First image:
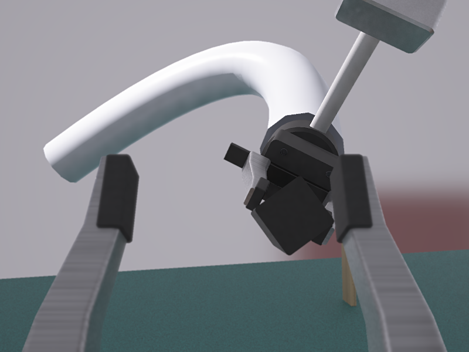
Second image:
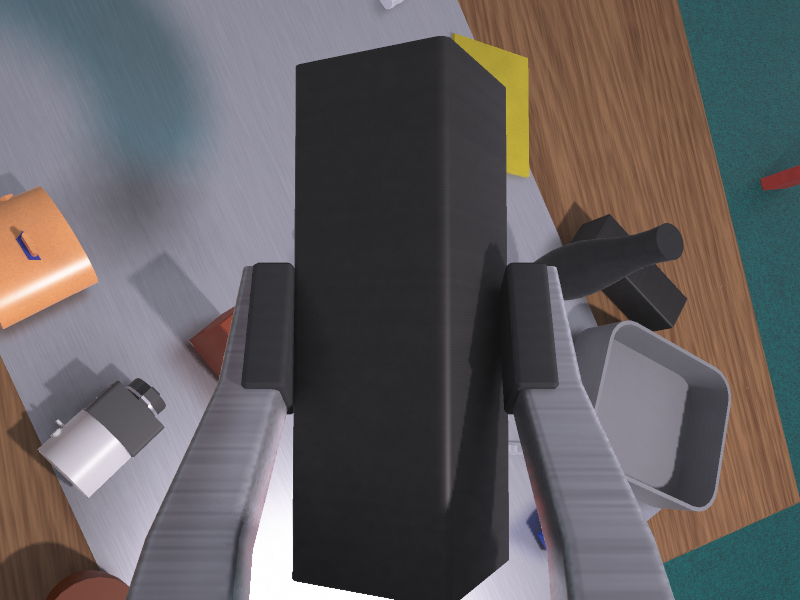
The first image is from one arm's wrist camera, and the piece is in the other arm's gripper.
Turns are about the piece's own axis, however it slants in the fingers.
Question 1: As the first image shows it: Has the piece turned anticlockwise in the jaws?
no
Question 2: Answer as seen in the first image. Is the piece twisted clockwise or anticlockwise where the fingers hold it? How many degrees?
clockwise, 27.3 deg
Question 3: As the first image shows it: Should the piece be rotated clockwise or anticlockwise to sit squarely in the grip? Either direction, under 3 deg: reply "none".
anticlockwise
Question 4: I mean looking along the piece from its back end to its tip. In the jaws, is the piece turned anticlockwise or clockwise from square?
anticlockwise
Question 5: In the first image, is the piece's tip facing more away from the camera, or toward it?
toward
